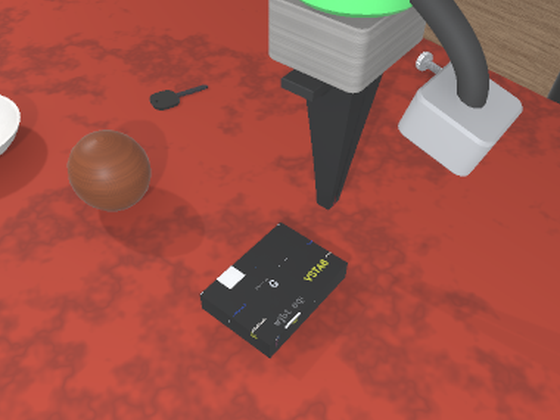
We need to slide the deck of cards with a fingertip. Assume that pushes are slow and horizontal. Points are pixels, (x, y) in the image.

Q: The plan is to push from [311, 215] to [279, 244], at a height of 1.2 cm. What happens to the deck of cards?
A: It slides, and turns counterclockwise by about 10° (seen from above).
